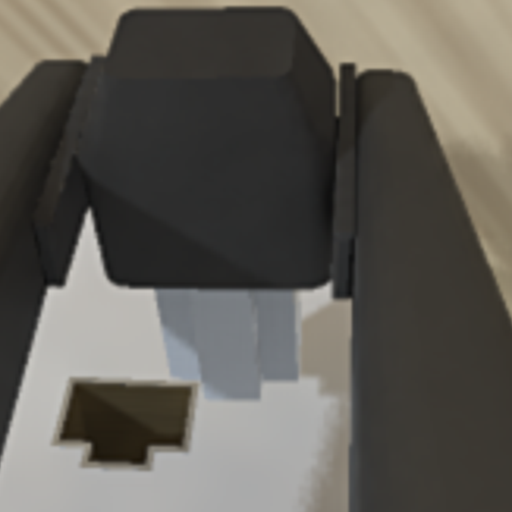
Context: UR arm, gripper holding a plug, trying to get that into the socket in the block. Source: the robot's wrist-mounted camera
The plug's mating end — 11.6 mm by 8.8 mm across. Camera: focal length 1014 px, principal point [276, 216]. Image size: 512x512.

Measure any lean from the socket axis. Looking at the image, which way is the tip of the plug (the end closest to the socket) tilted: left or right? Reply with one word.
right

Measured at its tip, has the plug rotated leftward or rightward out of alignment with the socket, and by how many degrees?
Rightward, 2°

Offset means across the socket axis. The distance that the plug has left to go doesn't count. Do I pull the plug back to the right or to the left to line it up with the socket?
left

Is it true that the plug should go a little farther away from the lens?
Yes

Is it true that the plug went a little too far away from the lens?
No

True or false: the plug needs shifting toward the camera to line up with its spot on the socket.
False
